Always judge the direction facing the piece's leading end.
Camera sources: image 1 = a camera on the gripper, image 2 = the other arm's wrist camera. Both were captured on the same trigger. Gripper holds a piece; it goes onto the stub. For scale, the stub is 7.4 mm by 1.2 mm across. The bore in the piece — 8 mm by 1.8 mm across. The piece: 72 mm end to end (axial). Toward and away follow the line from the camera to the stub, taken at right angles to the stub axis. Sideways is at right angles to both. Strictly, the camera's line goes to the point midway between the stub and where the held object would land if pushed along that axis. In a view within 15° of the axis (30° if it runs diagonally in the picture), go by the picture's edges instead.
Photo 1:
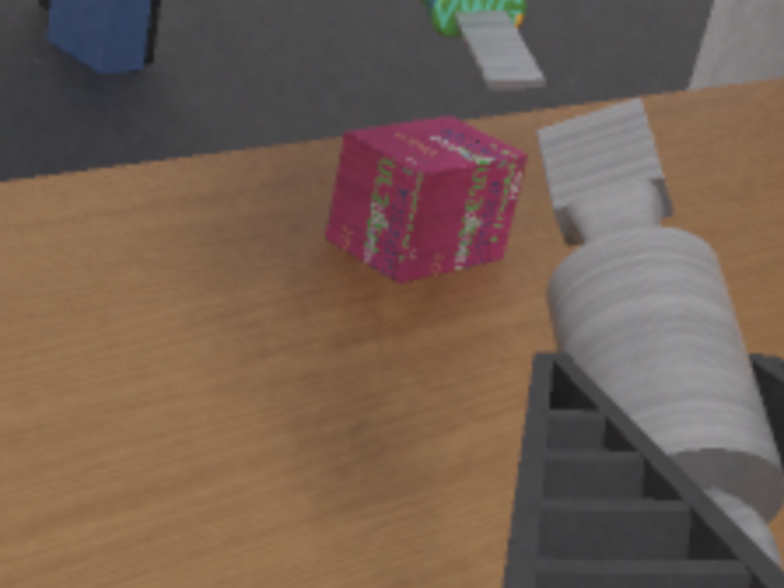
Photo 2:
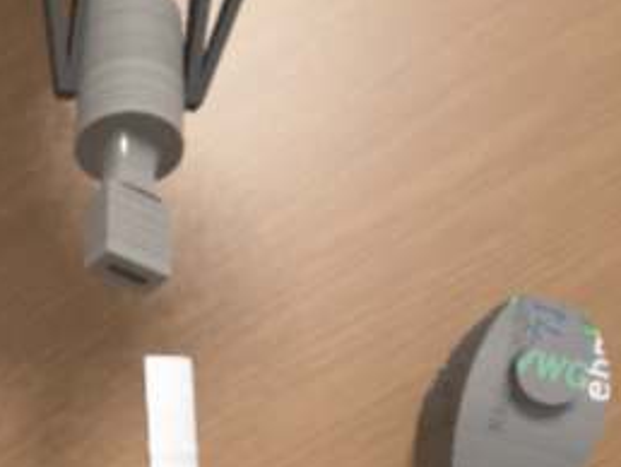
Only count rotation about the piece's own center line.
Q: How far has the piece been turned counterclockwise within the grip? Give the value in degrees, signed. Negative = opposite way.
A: -24.9

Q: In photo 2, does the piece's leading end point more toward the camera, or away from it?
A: Toward
